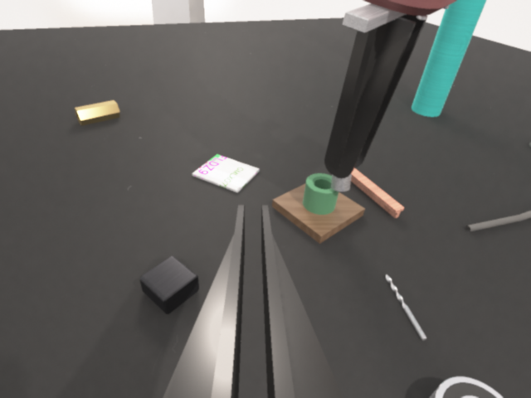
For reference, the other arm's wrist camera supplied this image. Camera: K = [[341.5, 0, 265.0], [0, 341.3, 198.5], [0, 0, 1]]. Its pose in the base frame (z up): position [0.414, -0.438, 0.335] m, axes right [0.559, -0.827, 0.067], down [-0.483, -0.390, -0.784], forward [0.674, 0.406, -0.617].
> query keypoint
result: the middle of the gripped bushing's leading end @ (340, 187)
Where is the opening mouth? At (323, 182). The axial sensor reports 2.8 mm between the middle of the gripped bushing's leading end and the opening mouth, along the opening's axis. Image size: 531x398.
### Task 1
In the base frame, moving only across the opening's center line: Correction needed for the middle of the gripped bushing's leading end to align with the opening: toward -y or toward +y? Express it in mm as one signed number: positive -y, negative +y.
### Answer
-15.2

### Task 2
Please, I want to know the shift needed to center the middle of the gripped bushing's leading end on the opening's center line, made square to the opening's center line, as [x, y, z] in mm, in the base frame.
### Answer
[1.1, 15.2, 0.0]

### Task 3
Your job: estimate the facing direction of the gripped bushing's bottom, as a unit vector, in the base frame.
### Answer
[-0.11, -0.17, -0.98]

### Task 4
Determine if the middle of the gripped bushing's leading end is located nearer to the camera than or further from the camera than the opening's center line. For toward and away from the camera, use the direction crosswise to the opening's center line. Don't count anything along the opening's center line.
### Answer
Nearer

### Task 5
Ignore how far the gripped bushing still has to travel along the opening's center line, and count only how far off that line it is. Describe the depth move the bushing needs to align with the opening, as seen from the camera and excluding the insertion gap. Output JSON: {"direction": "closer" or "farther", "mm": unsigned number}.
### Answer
{"direction": "farther", "mm": 5.8}

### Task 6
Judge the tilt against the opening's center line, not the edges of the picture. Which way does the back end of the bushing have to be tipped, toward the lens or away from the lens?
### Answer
Toward the lens

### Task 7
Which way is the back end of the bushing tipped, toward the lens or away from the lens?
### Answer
Away from the lens

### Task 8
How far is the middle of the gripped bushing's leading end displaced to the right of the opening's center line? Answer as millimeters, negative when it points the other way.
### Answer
14.1

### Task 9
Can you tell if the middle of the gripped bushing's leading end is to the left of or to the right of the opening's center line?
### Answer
Right
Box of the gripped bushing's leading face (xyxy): [331, 183, 349, 191]
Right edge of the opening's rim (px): (332, 184)
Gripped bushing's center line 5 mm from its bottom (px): (340, 181)
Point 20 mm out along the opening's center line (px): (327, 162)
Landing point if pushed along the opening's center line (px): (339, 190)
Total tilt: 12°
